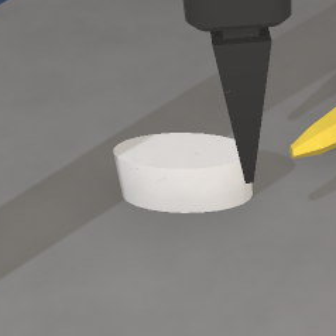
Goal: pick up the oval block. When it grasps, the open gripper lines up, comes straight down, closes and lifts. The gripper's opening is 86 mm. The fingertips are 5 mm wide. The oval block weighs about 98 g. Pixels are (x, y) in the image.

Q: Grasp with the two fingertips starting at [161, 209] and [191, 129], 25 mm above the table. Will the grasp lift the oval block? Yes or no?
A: Yes
